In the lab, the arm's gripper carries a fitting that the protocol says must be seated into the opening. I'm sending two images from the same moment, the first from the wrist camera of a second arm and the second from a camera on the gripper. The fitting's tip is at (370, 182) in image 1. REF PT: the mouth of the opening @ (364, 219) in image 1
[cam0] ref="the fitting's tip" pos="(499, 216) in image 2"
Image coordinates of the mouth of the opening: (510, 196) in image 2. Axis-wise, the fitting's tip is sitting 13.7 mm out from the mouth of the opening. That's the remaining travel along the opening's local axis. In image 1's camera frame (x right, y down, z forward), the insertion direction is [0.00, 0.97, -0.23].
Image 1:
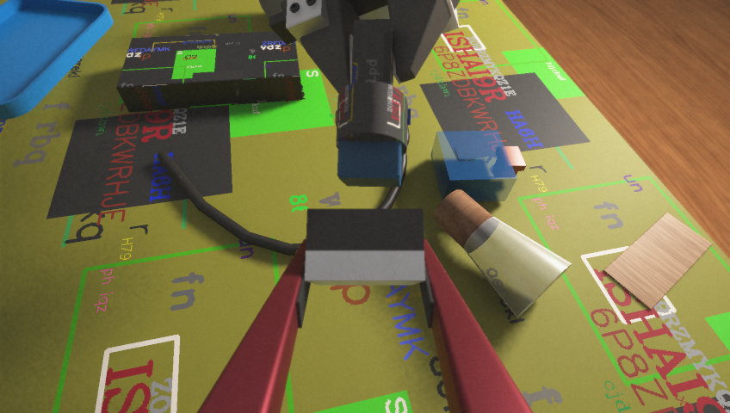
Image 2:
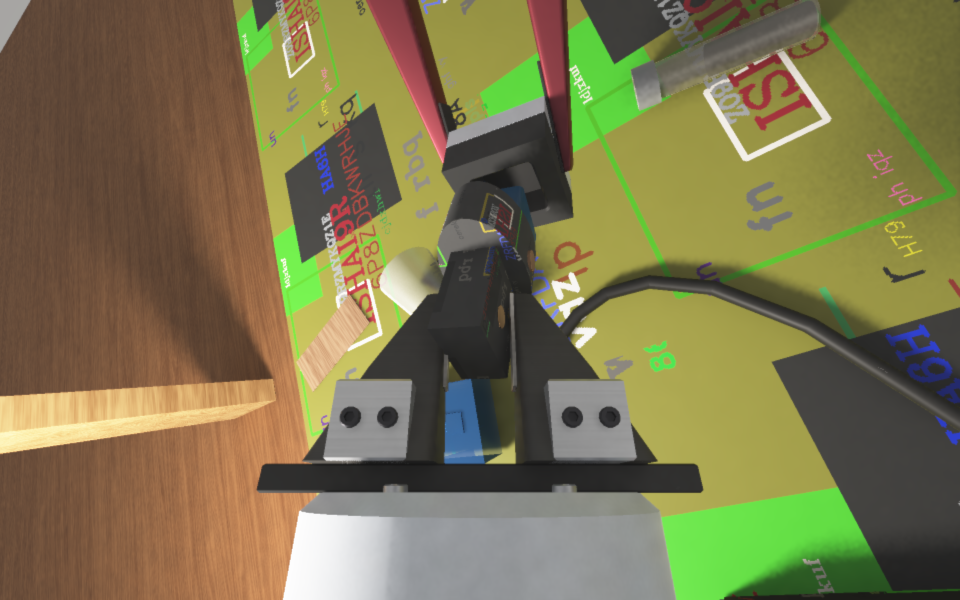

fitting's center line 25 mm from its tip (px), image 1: (372, 119)
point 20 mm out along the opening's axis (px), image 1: (364, 170)
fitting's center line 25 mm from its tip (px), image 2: (488, 265)
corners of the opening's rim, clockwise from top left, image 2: (469, 182), (530, 162), (549, 209), (494, 223)
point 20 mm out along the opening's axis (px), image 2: (508, 235)
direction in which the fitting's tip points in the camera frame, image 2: [0.16, -0.76, 0.62]
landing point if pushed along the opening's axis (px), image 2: (501, 189)
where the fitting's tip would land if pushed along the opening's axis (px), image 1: (371, 217)
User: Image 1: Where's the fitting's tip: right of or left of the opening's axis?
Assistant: right
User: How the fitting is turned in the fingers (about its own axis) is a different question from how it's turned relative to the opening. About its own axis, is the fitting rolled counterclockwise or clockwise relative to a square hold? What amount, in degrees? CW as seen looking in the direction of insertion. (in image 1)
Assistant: counterclockwise, 18 deg
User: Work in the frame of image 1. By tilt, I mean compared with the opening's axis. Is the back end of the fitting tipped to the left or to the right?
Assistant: right
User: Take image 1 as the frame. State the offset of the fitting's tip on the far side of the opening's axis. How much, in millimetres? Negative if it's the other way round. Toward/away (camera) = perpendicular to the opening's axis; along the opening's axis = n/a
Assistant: -4.0
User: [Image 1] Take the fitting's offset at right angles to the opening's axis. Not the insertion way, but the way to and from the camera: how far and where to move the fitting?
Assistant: 4.0 mm farther from the camera
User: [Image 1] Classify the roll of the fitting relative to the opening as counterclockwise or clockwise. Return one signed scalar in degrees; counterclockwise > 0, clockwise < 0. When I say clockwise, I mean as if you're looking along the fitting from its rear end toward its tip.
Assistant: -6
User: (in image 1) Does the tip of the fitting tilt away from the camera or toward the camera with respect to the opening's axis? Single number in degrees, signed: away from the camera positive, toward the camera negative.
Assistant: 8
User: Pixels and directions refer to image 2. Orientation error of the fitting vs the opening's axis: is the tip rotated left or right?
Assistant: right
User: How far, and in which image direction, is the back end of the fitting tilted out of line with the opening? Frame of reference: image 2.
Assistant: 5° to the left
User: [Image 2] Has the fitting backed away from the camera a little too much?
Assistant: No
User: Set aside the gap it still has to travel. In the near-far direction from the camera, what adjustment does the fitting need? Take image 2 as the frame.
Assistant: Move it farther from the camera.
